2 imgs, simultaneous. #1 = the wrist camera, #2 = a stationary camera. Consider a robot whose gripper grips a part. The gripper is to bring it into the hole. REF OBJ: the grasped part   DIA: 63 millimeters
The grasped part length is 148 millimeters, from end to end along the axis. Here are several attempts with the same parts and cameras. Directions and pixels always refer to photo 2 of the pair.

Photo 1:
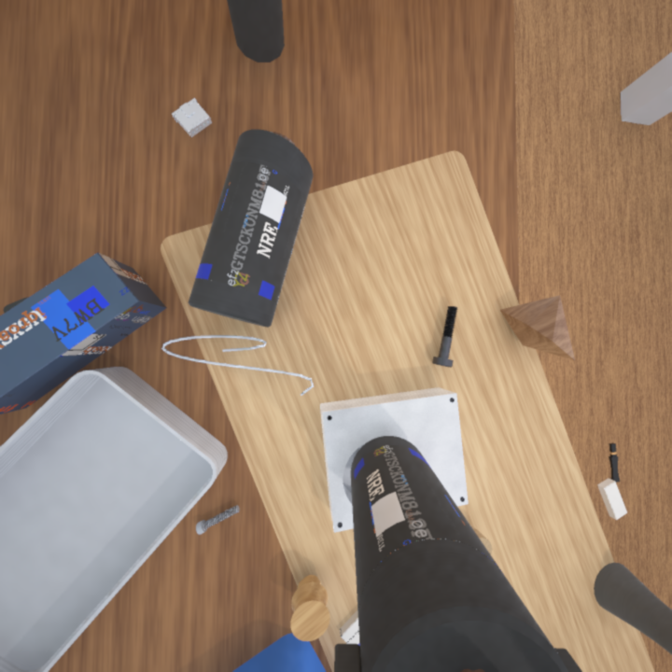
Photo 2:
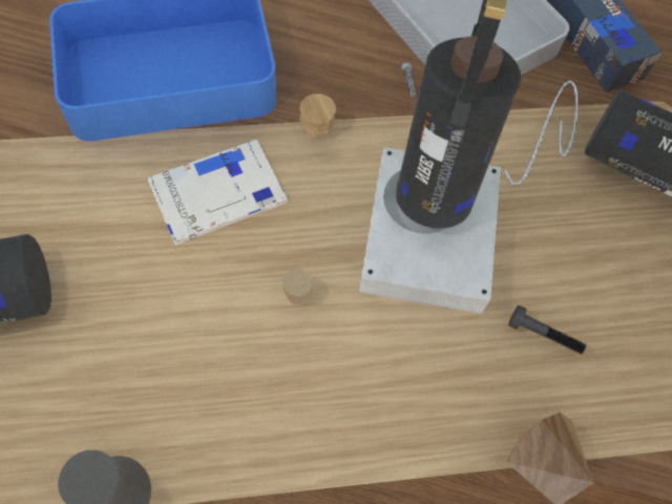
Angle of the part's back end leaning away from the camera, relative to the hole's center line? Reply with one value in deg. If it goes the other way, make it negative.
9

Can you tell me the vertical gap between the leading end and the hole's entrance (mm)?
10.3 mm

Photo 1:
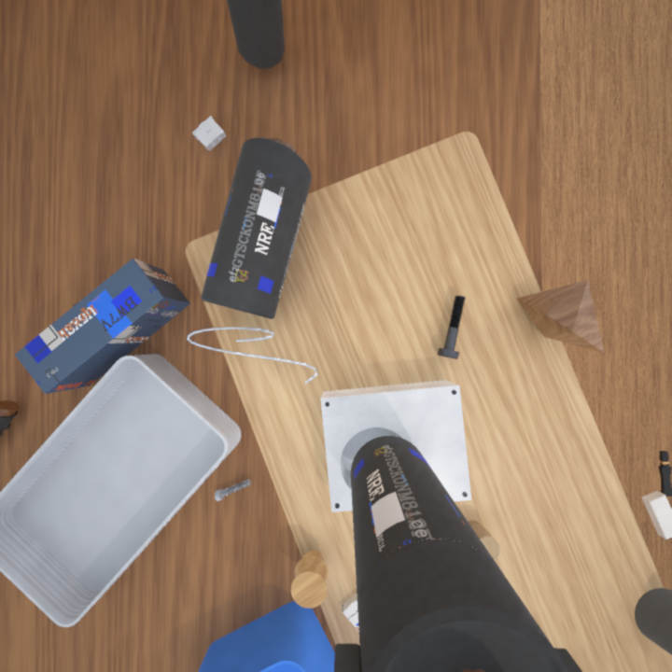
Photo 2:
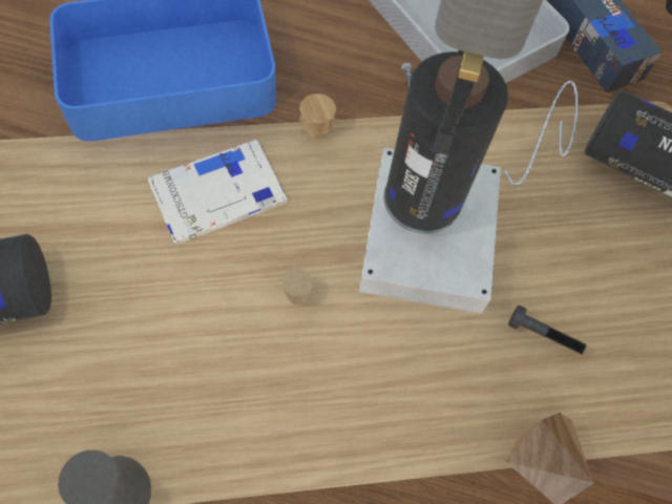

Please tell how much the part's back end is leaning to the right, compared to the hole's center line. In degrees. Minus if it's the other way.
0

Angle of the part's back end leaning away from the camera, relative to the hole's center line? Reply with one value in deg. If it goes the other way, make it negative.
0

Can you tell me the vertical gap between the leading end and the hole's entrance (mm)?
14.7 mm
